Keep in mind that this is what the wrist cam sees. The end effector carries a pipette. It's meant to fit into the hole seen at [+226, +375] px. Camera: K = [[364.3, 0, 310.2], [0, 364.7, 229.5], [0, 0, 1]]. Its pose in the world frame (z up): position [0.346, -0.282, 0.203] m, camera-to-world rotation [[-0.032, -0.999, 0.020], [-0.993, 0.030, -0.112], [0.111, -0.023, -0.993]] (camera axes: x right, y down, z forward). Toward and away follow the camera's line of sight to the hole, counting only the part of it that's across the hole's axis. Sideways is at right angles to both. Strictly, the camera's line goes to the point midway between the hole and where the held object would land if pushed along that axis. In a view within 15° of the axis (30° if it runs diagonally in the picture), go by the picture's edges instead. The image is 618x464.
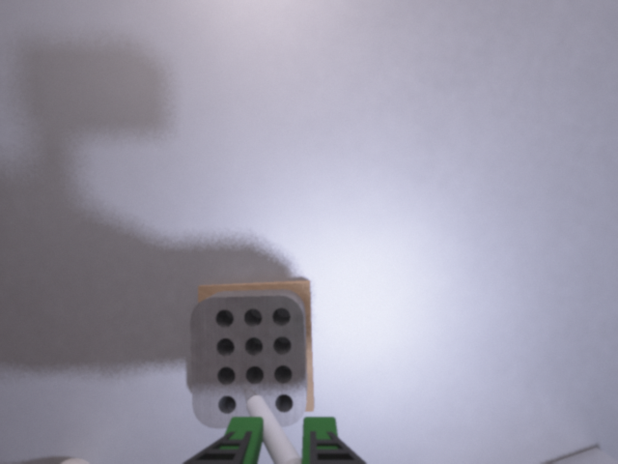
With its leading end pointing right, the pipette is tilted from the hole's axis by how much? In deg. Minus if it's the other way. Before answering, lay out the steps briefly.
Leading end at (244, 385)
50 mm back along its center line: (278, 445)
If it were straight, that would be at (212, 450)
The difference has a component of 56.2 px right
At about 3.14 px/mm, that's 56.2 / 3.14 = 17.9 mm
Its rear end leans asin(17.9 / 50) = 21° that way, so its leading end points left
So: -21
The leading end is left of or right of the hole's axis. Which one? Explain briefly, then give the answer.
Leading end at (244, 385), hole at (226, 375)
Gap along the axis ≈ 6.5 mm
Pushed straight in, it lands at (247, 380)
Its miss has a component of 20.2 px right
Scale that way ≈ 2.13 px/mm
Offset = 20.2 / 2.13 = 9.5 mm
So: Right
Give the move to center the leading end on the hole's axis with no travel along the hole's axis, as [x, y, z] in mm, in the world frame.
[2.1, 9.7, -1.3]
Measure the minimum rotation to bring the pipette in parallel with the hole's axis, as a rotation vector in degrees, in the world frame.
[-24, 1, 0]
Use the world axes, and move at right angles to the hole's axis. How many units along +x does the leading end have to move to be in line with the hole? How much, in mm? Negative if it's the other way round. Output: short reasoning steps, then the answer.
Move right ≈ -9.5 mm, along [-0.53, -0.84, 0.11]
Move farther from the camera ≈ 3.4 mm, along [-0.85, 0.52, -0.07]
x: -9.5 × -0.53 + 3.4 × -0.85 = 2.1 mm
So: 2.1
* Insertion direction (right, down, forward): [0.02, 0.02, 1.00]
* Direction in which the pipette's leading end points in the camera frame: [-0.39, 0.01, 0.92]
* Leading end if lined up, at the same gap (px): (222, 381)
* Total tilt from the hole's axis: 24 degrees
